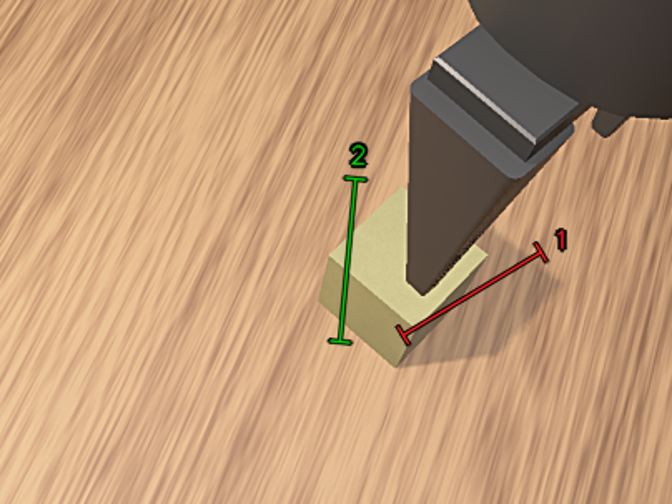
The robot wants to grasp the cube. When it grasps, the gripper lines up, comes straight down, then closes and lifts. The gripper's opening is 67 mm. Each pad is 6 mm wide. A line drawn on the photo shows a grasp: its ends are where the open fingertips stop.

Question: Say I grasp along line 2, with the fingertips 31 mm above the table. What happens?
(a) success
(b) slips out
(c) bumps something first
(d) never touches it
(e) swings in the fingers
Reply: b
